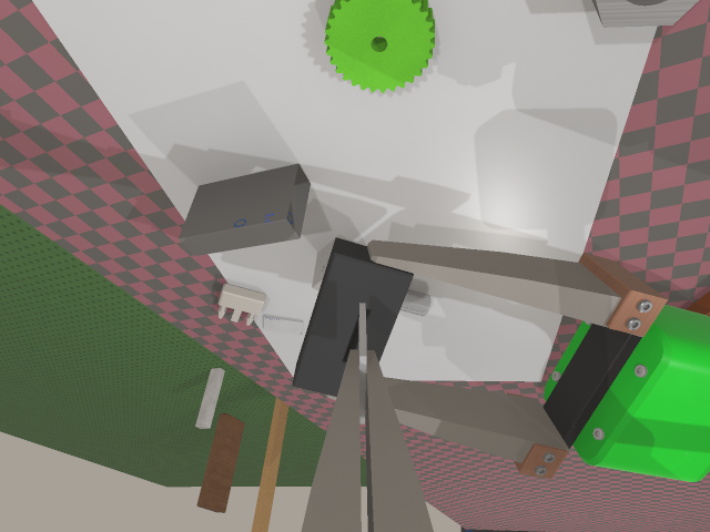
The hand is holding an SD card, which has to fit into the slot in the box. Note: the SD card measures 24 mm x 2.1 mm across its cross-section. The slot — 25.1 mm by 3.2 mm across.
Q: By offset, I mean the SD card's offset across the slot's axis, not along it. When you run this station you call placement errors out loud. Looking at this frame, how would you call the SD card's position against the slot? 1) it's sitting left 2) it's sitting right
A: 2

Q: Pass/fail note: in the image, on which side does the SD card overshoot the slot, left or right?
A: Right

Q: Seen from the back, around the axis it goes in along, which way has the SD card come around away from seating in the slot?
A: Counterclockwise

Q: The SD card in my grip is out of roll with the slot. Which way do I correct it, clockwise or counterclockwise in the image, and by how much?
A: Clockwise, by 16°.

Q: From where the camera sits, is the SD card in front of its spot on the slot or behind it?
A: in front

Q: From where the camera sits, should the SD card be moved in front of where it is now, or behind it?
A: behind
